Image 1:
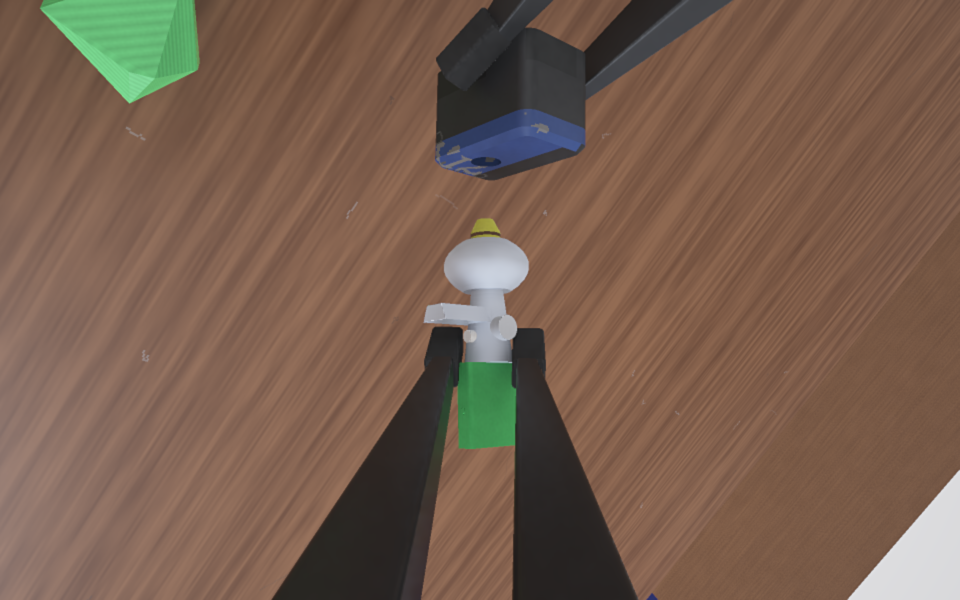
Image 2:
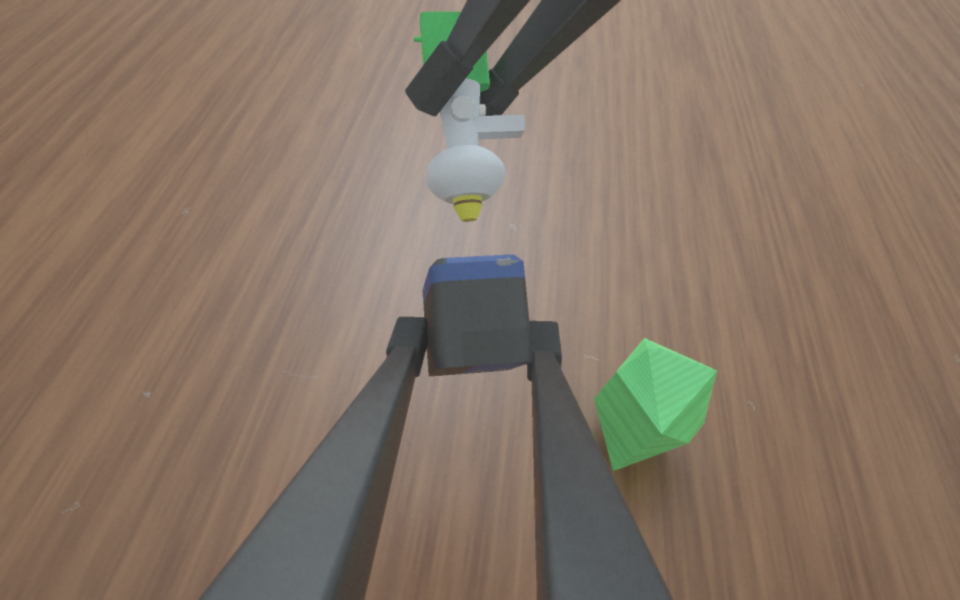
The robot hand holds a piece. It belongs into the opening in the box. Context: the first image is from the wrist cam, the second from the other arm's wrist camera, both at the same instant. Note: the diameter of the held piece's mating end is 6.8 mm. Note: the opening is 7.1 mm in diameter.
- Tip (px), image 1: (485, 220)
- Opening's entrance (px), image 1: (485, 161)
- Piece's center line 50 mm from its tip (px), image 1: (491, 441)
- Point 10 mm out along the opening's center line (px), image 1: (485, 204)
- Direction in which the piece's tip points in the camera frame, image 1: [-0.03, -0.99, 0.14]
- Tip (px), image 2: (469, 220)
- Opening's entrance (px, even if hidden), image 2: (478, 273)
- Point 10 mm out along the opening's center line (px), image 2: (474, 232)
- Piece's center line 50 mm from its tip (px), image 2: (451, 20)
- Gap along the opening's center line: 1.3 cm
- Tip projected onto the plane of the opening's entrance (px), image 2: (473, 274)
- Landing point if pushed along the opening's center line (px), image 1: (486, 163)

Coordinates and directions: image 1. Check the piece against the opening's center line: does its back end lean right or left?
Right

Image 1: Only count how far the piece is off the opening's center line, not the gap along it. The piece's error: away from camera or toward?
Away from the camera.

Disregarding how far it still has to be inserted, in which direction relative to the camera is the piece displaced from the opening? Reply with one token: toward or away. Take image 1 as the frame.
away

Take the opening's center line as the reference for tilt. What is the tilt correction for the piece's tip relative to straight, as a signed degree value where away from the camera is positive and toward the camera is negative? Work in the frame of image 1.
-2°

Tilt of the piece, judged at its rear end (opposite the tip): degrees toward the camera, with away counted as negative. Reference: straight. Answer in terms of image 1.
2°

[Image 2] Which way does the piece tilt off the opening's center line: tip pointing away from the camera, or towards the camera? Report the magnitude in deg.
Away, 3 degrees

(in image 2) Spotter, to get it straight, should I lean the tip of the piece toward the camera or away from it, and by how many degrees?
Toward the camera, 3°
